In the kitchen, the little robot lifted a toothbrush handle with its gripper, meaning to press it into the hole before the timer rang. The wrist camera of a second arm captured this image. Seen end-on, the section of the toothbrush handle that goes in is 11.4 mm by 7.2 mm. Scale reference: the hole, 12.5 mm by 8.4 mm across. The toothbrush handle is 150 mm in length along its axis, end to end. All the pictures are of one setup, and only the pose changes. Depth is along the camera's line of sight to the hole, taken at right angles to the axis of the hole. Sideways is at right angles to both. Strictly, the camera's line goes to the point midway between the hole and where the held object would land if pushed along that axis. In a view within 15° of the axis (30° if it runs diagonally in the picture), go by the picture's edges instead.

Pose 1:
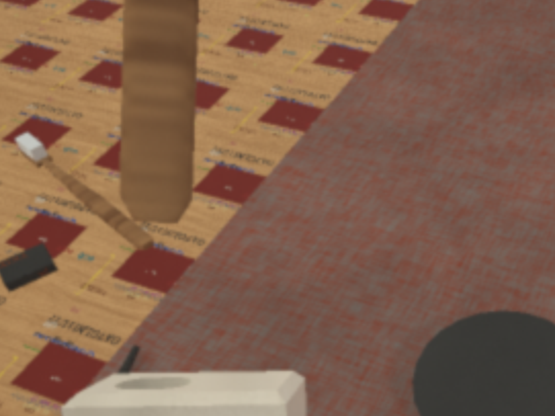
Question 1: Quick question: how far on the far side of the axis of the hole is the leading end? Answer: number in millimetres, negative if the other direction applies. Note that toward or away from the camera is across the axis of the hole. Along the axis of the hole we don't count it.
0.2
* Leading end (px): (155, 222)
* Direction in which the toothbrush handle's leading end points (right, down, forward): [-0.07, 0.99, 0.11]

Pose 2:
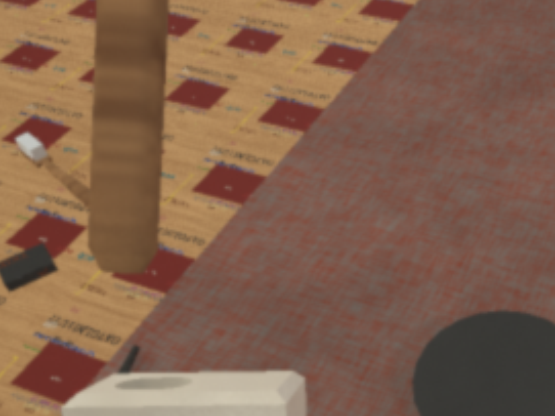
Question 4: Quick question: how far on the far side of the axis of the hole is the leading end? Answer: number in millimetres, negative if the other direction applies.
5.4
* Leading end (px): (122, 272)
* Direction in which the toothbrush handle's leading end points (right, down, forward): [-0.07, 0.99, 0.08]

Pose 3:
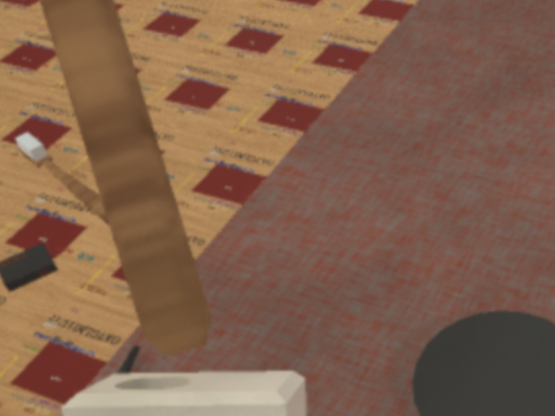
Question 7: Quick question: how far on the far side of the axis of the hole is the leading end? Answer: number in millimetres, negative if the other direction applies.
-2.5
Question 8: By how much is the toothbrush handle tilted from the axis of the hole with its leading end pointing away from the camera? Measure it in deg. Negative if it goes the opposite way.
-11.0
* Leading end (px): (185, 350)
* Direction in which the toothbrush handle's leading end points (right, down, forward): [0.29, 0.96, 0.01]

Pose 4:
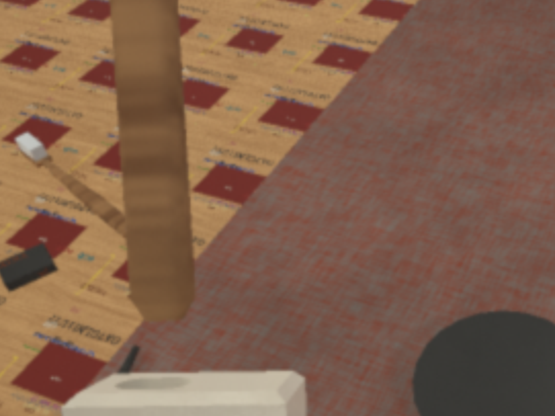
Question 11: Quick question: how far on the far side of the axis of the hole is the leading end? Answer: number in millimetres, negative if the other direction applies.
8.2
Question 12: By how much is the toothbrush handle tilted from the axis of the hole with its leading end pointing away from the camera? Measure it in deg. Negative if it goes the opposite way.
-2.2
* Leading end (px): (164, 319)
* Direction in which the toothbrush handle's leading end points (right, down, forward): [0.04, 1.00, 0.08]

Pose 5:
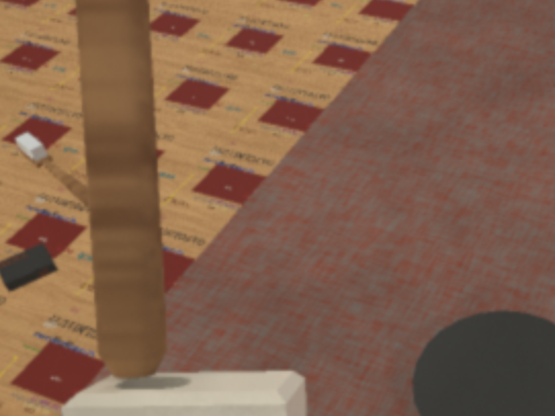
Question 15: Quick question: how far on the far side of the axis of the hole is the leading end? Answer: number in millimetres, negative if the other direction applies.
3.9
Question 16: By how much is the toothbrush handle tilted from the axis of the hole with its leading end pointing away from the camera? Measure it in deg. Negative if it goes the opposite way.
0.0
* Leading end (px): (134, 374)
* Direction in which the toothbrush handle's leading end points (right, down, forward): [0.01, 0.99, 0.11]
